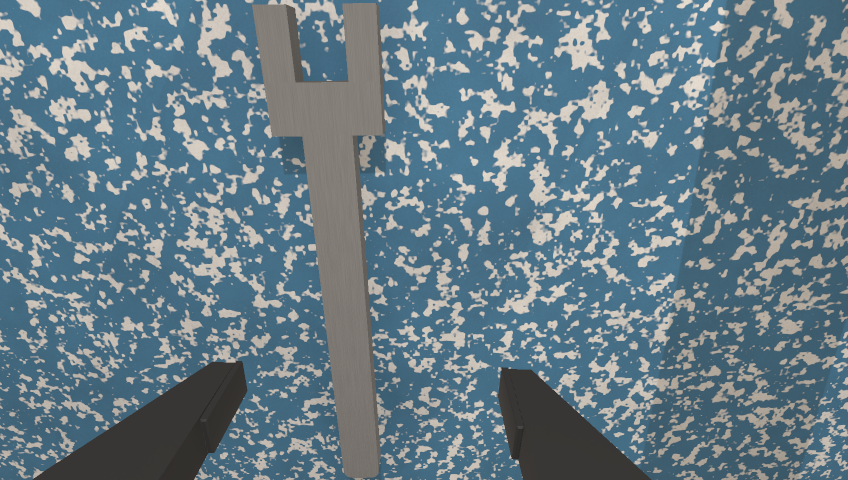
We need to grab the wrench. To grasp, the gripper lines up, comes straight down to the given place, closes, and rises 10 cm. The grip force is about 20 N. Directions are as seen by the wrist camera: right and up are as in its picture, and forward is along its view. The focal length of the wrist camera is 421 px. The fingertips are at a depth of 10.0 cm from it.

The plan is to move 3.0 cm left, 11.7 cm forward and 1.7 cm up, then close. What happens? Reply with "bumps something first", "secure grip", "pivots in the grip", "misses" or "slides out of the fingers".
secure grip

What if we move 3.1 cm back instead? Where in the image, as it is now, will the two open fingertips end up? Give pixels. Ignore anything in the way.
(165, 436) and (533, 444)

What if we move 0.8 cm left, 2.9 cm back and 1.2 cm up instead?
(120, 361) and (481, 370)
